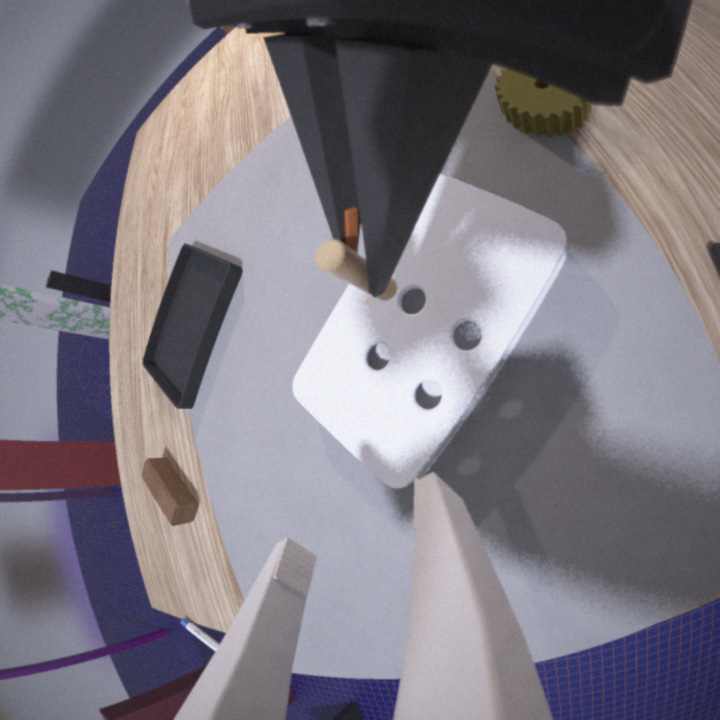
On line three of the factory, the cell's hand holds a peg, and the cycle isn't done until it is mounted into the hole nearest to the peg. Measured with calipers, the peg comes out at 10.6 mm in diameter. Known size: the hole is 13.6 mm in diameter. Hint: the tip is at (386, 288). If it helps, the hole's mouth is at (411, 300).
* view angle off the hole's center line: 27°
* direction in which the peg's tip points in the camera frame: [0.45, 0.06, 0.89]
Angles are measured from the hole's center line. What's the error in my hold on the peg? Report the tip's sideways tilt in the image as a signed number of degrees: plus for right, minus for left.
-4°
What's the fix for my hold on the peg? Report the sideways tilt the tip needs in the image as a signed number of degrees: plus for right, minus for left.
4°
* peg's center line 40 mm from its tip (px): (338, 259)
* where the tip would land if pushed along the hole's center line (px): (407, 302)
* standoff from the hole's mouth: 23 mm
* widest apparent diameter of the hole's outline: 29 px
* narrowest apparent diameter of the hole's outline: 25 px
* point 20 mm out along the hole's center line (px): (393, 288)
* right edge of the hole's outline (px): (425, 298)
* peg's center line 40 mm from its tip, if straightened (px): (331, 254)
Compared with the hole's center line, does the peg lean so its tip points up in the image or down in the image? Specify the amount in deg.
up, 3°
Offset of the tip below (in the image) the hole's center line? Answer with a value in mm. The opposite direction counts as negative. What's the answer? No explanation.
1
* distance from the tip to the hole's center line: 2 mm
